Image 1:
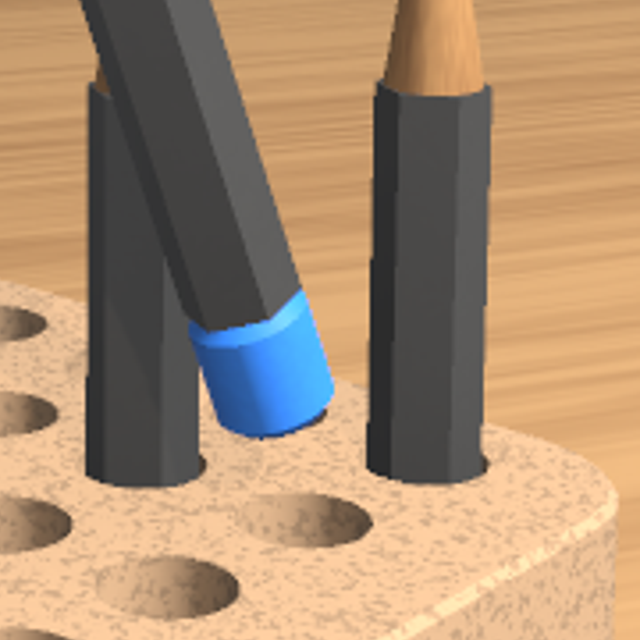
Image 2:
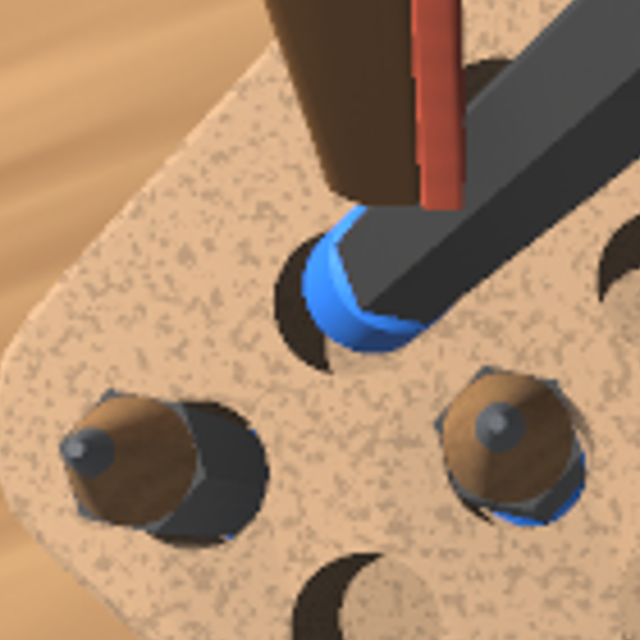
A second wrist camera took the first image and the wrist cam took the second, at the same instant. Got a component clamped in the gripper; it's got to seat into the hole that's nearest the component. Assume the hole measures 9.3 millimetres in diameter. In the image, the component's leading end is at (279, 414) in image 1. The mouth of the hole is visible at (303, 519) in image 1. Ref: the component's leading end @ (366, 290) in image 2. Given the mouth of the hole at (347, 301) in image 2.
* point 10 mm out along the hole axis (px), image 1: (305, 377)
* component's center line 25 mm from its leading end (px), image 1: (170, 80)
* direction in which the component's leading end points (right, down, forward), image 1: [0.31, 0.91, 0.28]
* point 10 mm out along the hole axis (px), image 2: (334, 288)
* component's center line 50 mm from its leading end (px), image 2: (625, 61)
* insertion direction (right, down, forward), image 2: [0.04, 0.13, 0.99]
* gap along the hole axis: 7.5 mm
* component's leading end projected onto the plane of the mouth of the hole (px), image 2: (375, 300)
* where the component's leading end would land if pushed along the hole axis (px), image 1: (277, 519)
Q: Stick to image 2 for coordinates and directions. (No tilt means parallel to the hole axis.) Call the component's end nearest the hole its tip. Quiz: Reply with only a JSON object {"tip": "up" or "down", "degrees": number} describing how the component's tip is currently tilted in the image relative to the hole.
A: {"tip": "down", "degrees": 7.5}
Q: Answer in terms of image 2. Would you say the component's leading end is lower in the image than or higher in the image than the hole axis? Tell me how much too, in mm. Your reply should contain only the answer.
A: higher, 0.1 mm
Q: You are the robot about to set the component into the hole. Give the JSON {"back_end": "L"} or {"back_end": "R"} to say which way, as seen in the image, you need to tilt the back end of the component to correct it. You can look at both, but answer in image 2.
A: {"back_end": "L"}
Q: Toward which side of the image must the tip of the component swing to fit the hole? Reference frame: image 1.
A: Left
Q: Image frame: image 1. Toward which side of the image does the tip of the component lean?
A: Right
